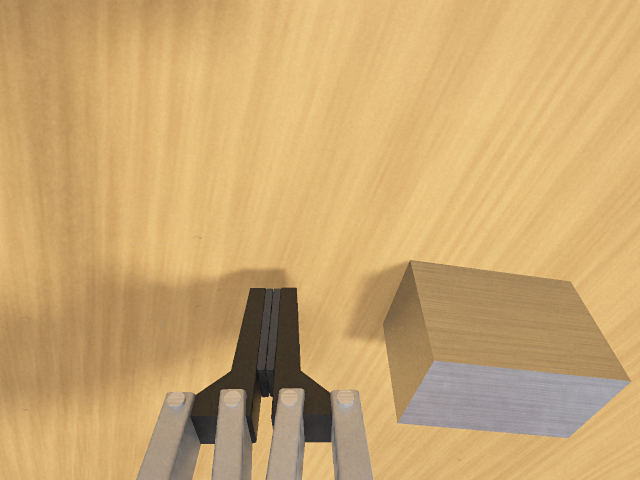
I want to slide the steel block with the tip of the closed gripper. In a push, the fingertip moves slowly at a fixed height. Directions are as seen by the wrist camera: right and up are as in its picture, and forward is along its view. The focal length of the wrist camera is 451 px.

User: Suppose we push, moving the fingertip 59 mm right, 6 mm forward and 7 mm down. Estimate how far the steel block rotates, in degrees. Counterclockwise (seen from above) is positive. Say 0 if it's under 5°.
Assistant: 0
